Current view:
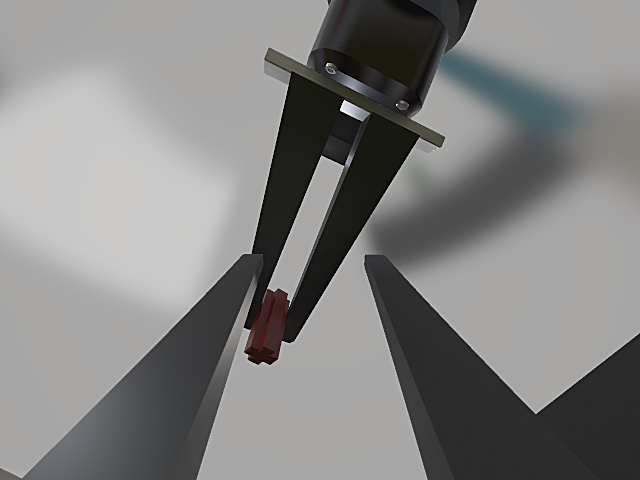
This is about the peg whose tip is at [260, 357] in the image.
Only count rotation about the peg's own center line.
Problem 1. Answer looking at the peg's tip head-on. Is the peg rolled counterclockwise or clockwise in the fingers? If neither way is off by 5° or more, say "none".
Clockwise
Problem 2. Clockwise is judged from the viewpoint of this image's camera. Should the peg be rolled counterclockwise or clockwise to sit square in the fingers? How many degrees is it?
13.2° counterclockwise
